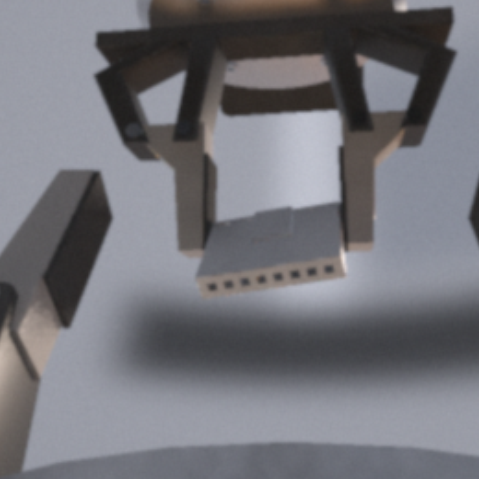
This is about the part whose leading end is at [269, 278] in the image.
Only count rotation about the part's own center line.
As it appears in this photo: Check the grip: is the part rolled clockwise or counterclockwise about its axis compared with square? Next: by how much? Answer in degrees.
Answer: 8° counterclockwise
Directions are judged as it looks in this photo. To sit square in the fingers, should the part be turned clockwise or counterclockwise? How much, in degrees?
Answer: 8° clockwise
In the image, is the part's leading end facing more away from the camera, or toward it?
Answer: Toward
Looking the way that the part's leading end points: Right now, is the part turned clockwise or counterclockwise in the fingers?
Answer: Clockwise
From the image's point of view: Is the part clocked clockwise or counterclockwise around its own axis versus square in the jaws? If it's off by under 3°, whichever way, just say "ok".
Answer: Counterclockwise
